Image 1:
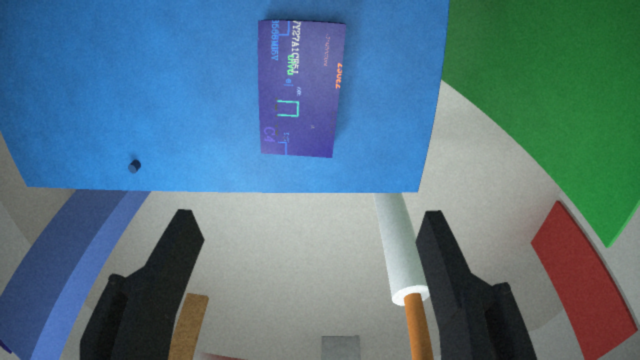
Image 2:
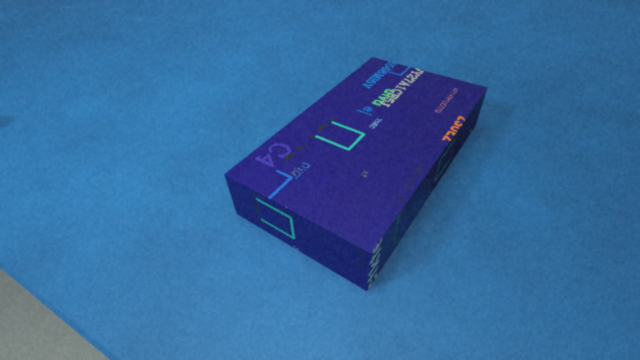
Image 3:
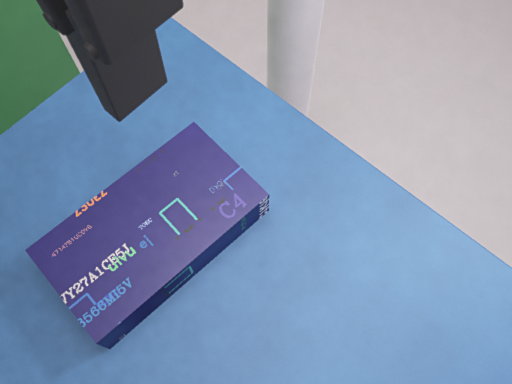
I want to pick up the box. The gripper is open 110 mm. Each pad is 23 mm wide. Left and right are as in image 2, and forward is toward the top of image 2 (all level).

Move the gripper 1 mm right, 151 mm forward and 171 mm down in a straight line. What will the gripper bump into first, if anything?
Nothing
